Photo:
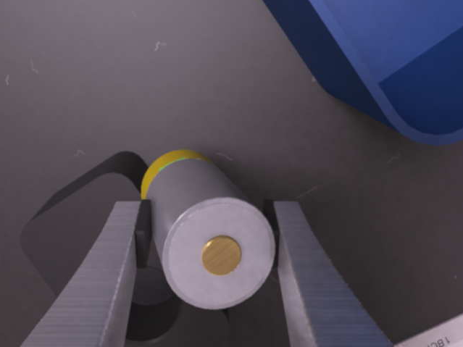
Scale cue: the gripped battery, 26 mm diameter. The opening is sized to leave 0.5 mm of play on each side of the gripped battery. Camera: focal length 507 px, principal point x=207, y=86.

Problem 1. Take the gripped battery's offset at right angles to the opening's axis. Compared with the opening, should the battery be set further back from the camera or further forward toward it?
Further back
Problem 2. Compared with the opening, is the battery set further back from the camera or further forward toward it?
Further forward
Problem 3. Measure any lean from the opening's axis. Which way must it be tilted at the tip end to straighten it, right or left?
right
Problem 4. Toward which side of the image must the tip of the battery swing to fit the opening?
Right
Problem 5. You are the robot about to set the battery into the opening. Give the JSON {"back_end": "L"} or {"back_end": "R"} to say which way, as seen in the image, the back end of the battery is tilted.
{"back_end": "R"}
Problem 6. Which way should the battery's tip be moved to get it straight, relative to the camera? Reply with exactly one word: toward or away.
toward
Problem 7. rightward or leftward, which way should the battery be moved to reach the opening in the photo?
leftward
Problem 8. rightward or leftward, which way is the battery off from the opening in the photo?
rightward
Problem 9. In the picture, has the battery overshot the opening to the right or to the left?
It has overshot to the right.
